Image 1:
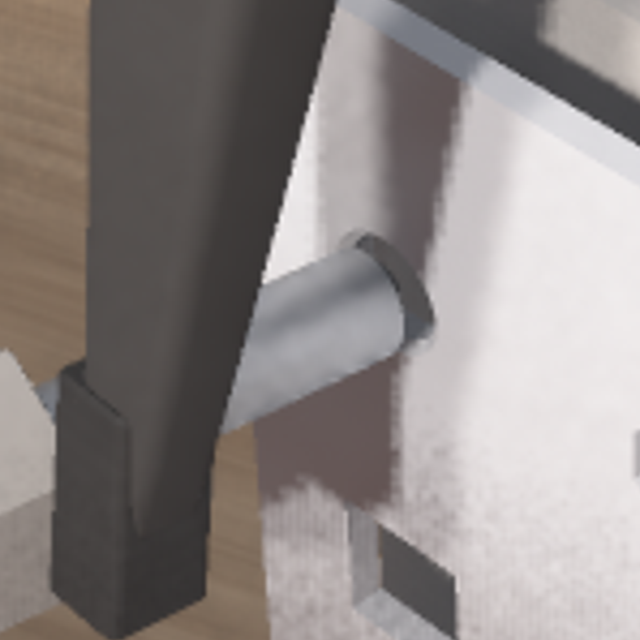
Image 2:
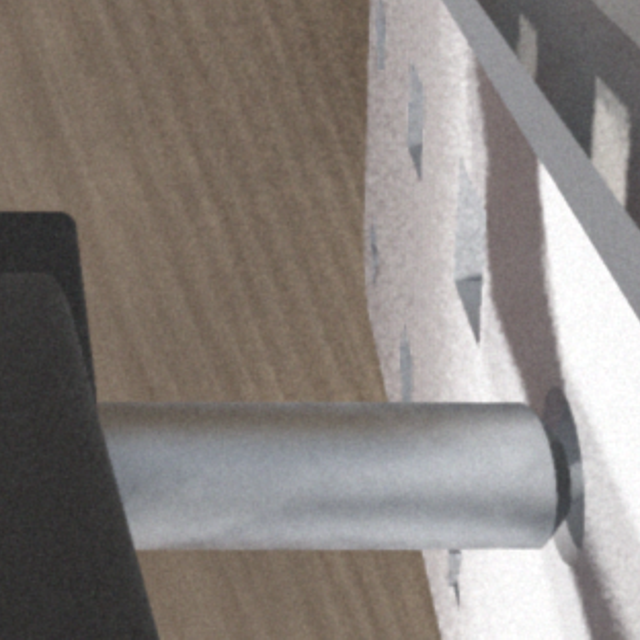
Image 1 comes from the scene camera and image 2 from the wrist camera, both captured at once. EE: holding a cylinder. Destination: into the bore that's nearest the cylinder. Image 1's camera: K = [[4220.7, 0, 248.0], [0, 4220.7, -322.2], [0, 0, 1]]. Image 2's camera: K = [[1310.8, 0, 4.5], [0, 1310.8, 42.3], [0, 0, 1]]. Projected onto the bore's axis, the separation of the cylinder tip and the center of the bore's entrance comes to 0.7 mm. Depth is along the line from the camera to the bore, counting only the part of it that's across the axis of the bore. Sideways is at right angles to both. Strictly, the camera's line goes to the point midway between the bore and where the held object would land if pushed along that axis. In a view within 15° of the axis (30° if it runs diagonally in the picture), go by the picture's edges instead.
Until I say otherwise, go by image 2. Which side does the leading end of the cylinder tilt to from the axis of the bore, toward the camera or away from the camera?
Away
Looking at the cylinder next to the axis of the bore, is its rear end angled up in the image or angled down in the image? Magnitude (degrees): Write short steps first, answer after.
Leading end at x=552, y=474
30 mm back along its center line: x=171, y=474
If it were straight, that would be at x=169, y=458
The difference has a component of 15.6 px down in the image
At about 13.01 px/mm, that's 15.6 / 13.01 = 1.2 mm
Its rear end leans asin(1.2 / 30) = 2° that way, so its leading end points up in the image
Final answer: Down, 2°
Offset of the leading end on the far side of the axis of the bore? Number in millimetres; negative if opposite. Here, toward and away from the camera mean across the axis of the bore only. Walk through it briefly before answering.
Image 2: leading end at x=552, y=474, bore at x=561, y=474
Image 1: leading end at x=380, y=295, bore at x=386, y=293
Let g be the gap along the axis, d the offset away from image 2's camera, and s the offset downward in image 2
s ≈ 0.1 mm
In image 2 it looks 0.7 mm out along the axis: 0.97 g + 0.22 d = 0.7
In image 1 it looks -0.1 mm across the axis (down is positive): 0.96 d + 0.27 s = -0.1
Solving: g = 0.8 mm, d = -0.1 mm
Final answer: -0.1
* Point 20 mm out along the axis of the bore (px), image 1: x=231, y=399
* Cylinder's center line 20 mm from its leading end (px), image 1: x=217, y=370
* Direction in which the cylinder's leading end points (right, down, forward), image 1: [0.77, -0.26, 0.58]
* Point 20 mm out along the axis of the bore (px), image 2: x=301, y=463
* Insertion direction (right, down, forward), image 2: [0.99, -0.01, -0.16]
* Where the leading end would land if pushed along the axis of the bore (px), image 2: x=561, y=475
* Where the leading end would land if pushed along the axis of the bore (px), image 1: x=386, y=291
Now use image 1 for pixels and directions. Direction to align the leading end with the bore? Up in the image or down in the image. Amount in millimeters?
Down, 0.1 mm
